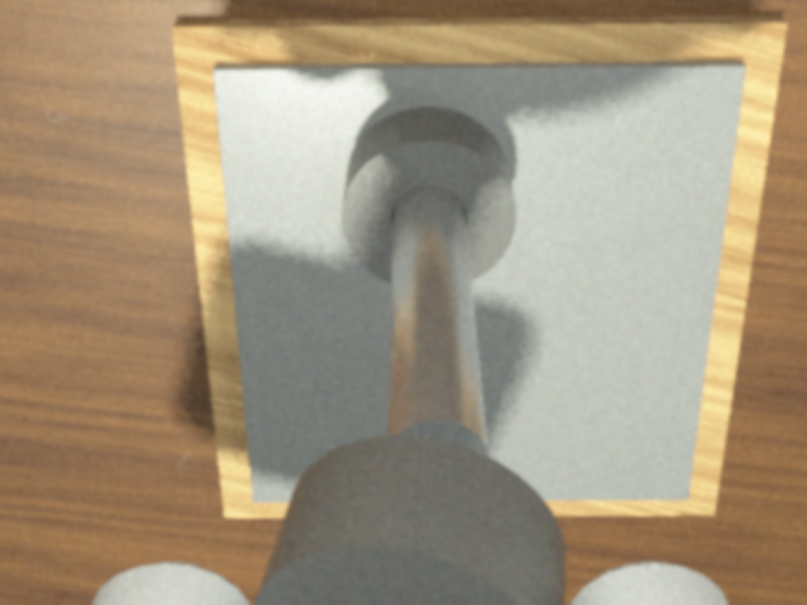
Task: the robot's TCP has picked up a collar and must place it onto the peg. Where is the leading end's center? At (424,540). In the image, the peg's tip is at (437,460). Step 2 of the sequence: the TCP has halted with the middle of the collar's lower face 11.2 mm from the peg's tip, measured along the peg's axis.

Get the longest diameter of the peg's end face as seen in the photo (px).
102

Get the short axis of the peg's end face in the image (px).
78

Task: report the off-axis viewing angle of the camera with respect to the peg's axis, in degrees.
46

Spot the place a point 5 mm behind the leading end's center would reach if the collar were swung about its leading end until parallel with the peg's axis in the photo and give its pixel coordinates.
(425,588)

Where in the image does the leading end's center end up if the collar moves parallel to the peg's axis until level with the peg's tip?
(423,448)

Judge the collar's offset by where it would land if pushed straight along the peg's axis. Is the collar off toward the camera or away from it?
toward

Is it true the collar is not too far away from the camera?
Yes

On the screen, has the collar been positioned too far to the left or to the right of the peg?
It has been positioned too far to the left.

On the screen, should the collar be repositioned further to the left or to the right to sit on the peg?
It should be repositioned further to the right.

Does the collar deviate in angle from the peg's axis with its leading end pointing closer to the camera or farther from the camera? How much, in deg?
1° closer

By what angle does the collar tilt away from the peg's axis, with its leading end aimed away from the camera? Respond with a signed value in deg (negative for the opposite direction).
-1
